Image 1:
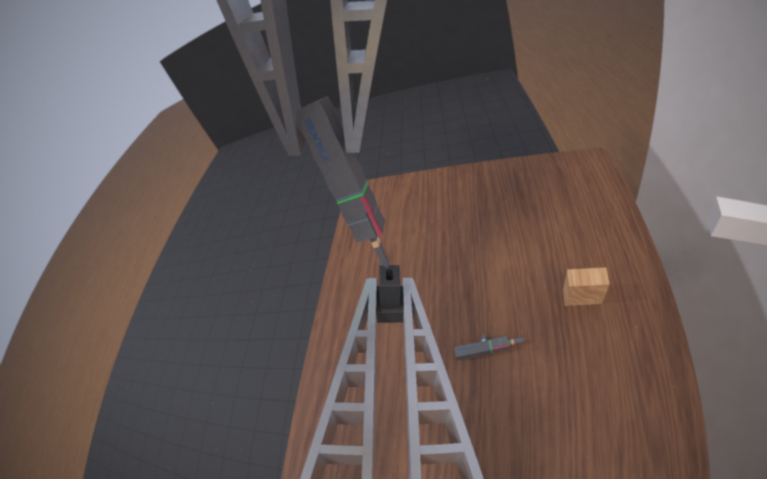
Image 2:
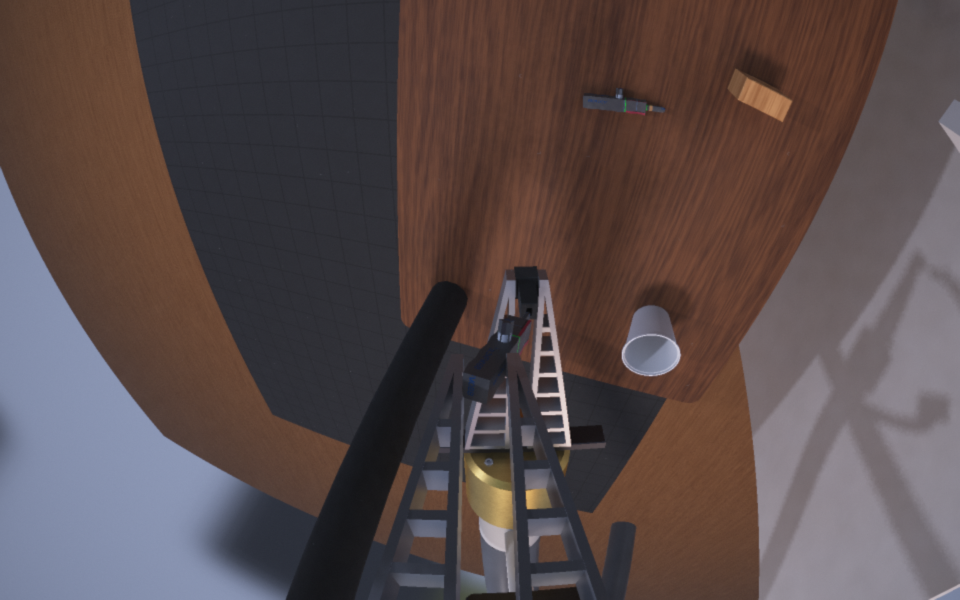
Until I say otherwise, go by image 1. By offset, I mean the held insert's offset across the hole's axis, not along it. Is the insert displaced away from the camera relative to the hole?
Yes

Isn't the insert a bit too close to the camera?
No

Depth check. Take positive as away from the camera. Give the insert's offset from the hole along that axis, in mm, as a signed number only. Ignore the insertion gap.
+1.3

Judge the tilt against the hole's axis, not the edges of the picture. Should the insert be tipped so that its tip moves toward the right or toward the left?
Its tip should move toward the left.

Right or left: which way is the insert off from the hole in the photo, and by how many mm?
Left, 0.7 mm

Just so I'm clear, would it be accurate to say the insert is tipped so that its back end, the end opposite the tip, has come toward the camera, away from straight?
No

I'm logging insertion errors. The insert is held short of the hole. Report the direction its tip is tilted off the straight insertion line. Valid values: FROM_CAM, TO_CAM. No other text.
TO_CAM

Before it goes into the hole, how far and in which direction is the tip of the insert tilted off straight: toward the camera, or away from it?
20° toward the camera
